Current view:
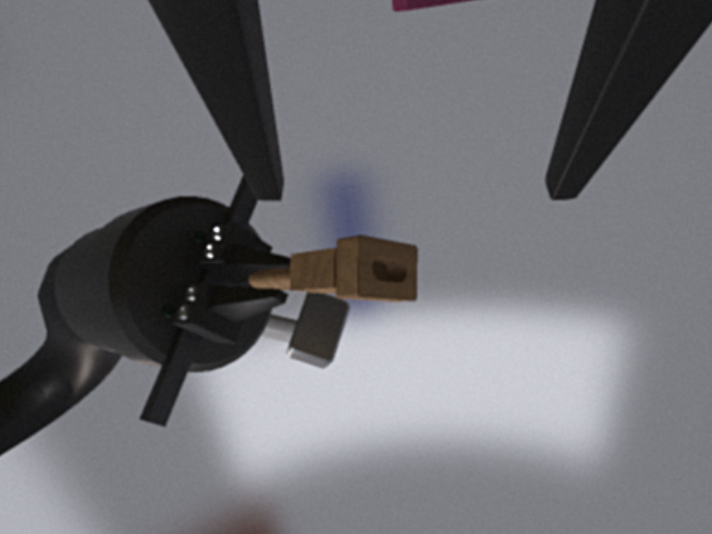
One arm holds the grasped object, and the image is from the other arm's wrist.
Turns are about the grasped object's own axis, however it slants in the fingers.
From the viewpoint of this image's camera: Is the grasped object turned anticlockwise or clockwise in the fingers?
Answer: anticlockwise
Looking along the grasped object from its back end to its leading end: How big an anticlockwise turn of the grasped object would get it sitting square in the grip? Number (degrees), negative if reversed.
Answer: 22
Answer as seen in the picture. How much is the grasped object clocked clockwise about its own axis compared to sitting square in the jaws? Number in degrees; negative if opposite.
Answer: -22
